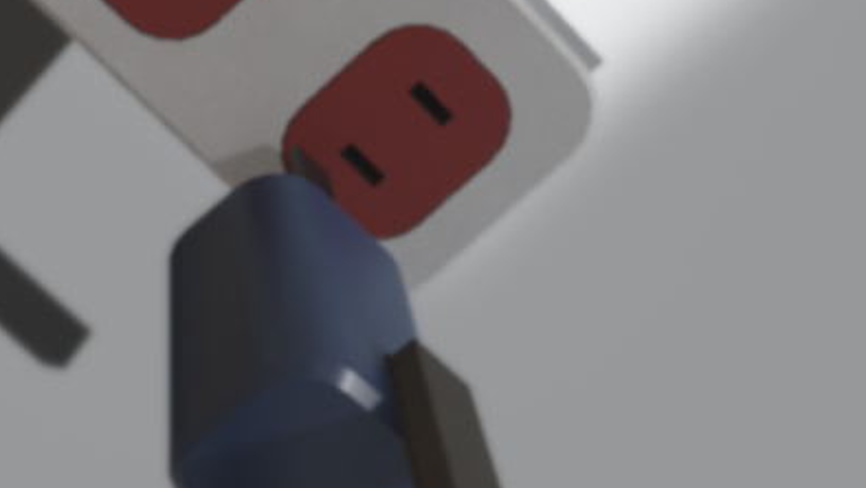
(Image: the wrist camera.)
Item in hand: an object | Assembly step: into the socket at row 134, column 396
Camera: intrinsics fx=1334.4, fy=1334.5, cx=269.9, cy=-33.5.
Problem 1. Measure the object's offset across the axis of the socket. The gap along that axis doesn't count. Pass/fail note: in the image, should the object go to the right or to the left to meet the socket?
To the right
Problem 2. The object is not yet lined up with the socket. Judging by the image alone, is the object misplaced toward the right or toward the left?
Toward the left
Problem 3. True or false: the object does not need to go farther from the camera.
True
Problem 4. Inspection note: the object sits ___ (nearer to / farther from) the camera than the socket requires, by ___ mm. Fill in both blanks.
Farther from, 2 mm
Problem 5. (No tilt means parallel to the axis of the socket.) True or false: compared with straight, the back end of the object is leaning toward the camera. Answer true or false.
false
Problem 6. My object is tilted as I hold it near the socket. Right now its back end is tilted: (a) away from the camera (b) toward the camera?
a
